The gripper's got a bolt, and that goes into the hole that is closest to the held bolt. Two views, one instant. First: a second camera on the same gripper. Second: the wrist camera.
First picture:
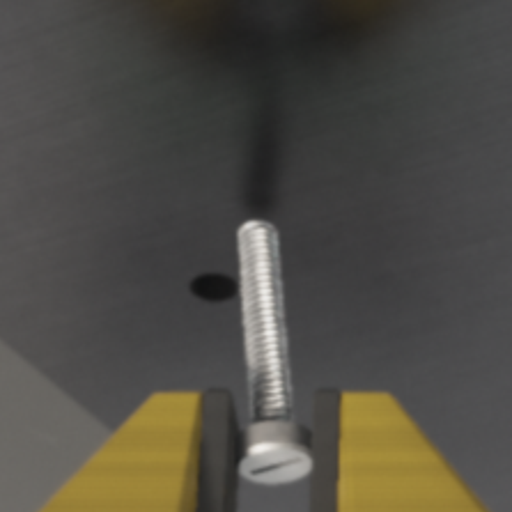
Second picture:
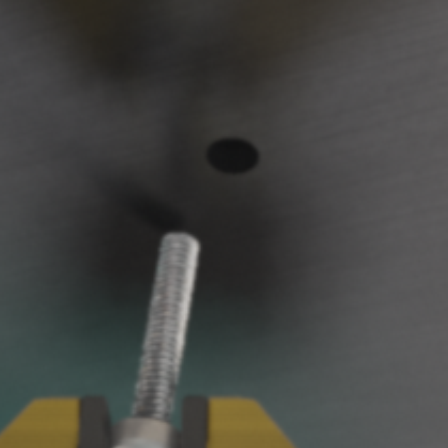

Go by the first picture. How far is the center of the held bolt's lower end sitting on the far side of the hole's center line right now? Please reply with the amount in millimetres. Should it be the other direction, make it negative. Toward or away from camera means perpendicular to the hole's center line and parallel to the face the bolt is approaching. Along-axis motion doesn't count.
-9
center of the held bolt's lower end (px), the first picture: (257, 232)
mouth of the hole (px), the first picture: (214, 287)
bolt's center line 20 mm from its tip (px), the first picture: (275, 462)
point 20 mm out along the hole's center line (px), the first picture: (207, 504)
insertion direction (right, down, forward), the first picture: [-0.03, -0.90, 0.44]
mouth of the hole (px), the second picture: (232, 156)
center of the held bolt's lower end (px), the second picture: (180, 243)
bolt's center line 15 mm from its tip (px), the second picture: (154, 400)
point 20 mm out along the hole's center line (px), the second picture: (220, 381)
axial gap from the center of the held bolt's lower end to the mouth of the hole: 1 mm
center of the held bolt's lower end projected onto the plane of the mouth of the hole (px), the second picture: (181, 230)
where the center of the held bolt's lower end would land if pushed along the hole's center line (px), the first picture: (257, 217)
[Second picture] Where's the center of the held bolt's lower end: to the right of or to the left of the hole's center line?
left
